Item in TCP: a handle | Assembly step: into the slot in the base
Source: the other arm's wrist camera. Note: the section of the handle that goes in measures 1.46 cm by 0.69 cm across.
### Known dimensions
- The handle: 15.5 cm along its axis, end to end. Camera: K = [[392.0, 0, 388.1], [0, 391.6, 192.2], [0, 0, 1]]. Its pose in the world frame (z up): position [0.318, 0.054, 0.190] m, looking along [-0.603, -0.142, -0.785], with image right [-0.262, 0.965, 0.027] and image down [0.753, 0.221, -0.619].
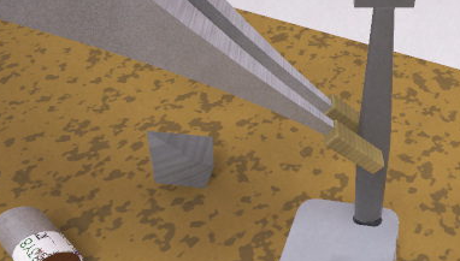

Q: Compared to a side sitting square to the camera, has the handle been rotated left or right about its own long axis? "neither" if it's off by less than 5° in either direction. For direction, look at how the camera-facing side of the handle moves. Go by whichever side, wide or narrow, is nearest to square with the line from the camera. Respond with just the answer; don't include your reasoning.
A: right
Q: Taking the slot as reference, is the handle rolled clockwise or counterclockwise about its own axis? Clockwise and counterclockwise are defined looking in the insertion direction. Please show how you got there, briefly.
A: Across its leading end, its midline runs from (359, 219) to (375, 218)
Matched to the slot, that would run from (359, 217) to (375, 220)
So it's rolled about 17° counterclockwise
Answer: counterclockwise
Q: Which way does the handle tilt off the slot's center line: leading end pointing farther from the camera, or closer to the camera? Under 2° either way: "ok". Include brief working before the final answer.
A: If it were straight, the handle would be seen about 34° from end-on
It's seen about 34° from end-on
Its rear end leans 34 - 34 = 0°
Answer: ok
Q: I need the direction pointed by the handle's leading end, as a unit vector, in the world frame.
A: [0.01, -0.06, -1.00]
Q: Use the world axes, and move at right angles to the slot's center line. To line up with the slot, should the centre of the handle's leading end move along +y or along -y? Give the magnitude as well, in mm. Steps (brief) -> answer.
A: Move right ≈ -0.2 mm, along [-0.31, 0.95, 0.00]
Move farther from the camera ≈ 0.0 mm, along [-0.95, -0.31, 0.00]
y: -0.2 × 0.95 + 0.0 × -0.31 = -0.2 mm
Answer: -y, 0.2 mm
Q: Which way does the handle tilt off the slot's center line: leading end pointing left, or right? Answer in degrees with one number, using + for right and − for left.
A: -3
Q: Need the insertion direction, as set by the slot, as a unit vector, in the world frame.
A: [0.00, 0.00, -1.00]
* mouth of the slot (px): (367, 219)
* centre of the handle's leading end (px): (367, 218)
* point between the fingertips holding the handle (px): (374, 148)
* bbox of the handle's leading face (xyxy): [359, 215, 375, 222]
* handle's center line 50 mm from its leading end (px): (372, 155)
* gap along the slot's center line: 0.4 mm
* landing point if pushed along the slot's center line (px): (367, 219)
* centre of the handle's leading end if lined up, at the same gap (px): (367, 218)
